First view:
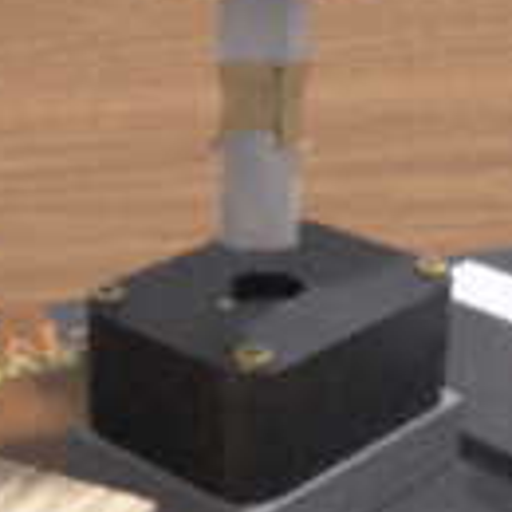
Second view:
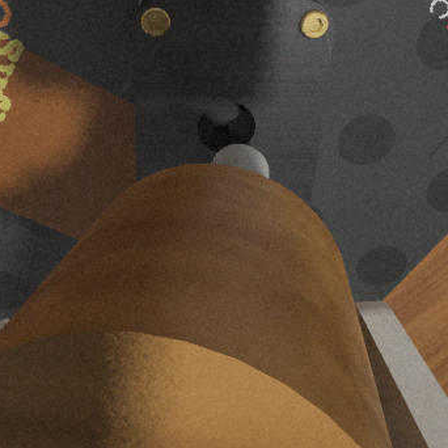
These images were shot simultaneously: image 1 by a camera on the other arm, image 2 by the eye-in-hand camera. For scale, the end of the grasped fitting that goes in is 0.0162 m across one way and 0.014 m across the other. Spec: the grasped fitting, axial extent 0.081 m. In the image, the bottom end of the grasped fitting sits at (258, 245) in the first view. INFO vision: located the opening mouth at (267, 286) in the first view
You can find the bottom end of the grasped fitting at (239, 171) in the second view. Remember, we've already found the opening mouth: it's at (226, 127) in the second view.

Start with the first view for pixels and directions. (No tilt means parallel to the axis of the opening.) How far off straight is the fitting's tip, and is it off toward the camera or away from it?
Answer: 17°, toward the camera
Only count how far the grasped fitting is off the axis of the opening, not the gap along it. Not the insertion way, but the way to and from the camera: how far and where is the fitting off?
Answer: 6 mm too close to the camera
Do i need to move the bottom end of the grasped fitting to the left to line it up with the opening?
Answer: no
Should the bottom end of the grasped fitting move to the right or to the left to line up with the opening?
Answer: right
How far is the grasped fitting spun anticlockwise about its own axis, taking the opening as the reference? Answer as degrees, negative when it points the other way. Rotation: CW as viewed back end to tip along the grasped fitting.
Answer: 3
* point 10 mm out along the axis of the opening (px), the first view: (269, 238)
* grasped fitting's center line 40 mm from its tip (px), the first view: (263, 30)
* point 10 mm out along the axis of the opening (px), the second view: (230, 147)
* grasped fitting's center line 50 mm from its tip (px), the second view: (209, 296)
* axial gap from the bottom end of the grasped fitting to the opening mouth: 1.1 cm
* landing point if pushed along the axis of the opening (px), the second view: (234, 148)
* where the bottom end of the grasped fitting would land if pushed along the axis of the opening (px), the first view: (256, 298)
